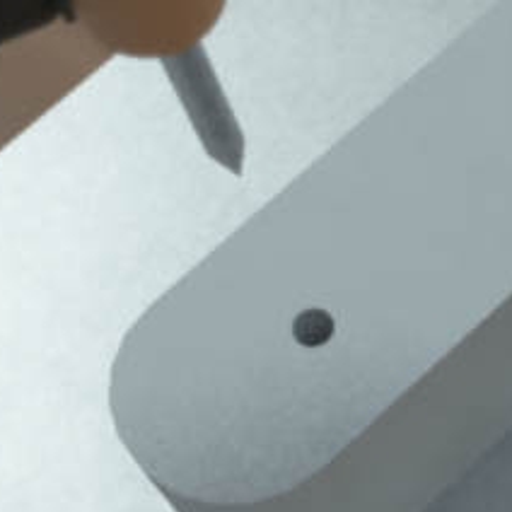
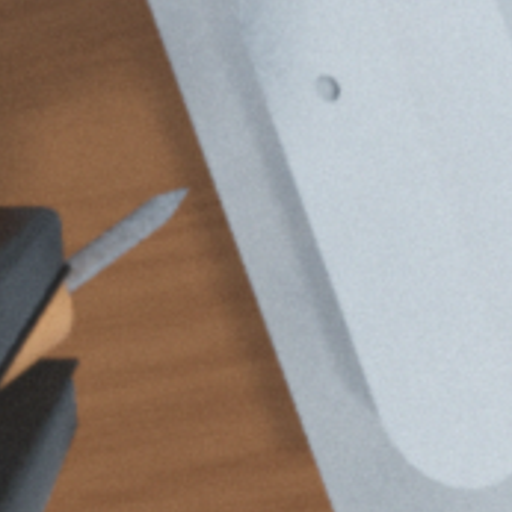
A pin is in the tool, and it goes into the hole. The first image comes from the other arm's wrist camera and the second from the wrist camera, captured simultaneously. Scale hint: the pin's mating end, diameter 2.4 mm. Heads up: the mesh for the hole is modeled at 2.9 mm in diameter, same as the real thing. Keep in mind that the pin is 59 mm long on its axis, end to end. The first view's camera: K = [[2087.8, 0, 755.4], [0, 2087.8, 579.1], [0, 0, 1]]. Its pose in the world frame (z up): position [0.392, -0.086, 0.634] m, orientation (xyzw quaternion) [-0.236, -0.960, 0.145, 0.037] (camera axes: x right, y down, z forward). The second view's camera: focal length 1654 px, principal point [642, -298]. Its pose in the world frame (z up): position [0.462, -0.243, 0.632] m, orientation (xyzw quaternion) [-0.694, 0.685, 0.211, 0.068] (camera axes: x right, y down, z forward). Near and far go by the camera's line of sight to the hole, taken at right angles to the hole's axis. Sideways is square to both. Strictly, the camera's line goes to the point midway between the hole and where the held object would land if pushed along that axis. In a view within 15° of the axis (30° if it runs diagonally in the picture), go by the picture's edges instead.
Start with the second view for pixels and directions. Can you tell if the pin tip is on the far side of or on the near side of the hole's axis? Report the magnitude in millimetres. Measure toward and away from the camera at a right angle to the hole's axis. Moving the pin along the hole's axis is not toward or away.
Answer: far side, 0.1 mm
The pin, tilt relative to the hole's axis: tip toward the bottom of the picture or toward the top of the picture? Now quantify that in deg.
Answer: up, 0.2°
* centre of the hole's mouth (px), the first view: [313, 327]
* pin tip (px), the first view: [238, 173]
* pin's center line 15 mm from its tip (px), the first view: [171, 32]
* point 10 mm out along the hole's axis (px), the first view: [282, 263]
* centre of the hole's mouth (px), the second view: [327, 88]
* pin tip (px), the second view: [185, 190]
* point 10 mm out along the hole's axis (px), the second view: [268, 131]
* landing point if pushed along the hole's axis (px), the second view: [326, 88]
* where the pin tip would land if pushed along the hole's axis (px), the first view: [314, 329]
